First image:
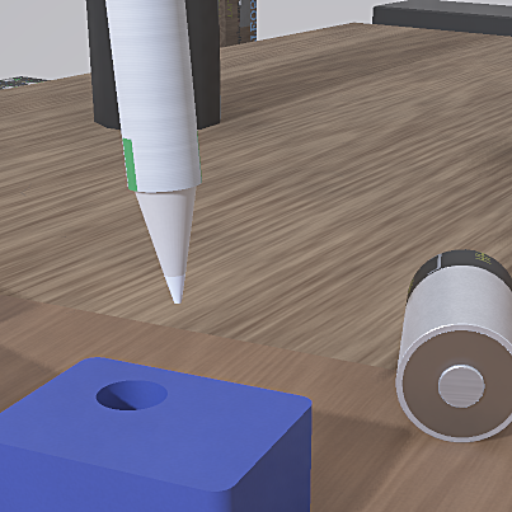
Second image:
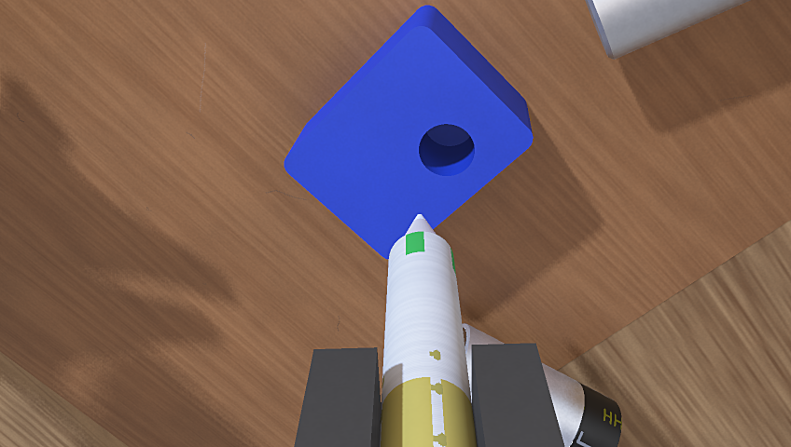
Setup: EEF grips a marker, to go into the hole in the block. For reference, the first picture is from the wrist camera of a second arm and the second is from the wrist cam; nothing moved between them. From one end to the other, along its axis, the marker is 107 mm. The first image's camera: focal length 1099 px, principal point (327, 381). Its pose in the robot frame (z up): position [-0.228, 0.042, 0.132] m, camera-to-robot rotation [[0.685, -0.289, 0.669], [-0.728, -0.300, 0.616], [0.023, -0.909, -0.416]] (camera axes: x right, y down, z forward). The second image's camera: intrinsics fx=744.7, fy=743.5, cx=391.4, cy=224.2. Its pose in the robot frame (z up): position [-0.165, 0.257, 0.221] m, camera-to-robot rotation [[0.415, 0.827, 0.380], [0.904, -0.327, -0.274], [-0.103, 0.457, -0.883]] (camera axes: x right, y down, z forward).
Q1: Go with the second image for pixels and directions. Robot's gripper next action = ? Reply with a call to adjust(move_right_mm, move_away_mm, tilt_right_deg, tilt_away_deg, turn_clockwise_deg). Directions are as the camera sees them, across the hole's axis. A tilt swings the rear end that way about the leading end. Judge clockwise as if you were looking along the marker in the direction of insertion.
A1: adjust(4.8, -10.1, -4, 3, 0)
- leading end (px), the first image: (178, 302)
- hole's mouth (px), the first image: (131, 394)
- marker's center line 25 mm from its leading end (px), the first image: (165, 183)
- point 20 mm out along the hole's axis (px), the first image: (127, 309)
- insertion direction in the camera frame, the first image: [-0.02, 0.91, 0.42]
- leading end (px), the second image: (419, 216)
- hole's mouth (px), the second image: (446, 150)
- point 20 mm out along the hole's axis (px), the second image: (443, 179)
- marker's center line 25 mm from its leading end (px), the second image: (421, 261)
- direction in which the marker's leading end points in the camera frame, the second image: [0.02, -0.42, 0.91]
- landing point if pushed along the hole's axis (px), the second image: (425, 181)
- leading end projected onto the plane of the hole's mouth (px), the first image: (181, 399)
